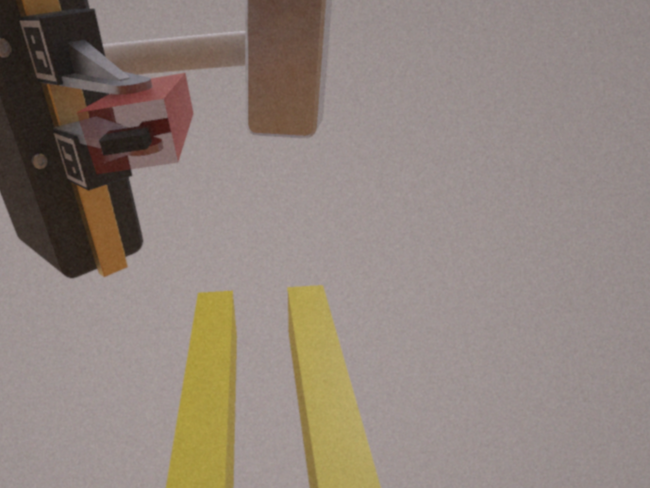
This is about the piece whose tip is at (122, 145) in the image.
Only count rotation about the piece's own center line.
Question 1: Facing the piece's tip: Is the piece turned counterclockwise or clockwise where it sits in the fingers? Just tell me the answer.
Counterclockwise
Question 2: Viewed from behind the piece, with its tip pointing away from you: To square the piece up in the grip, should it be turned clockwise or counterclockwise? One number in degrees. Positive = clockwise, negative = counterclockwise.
-3.4
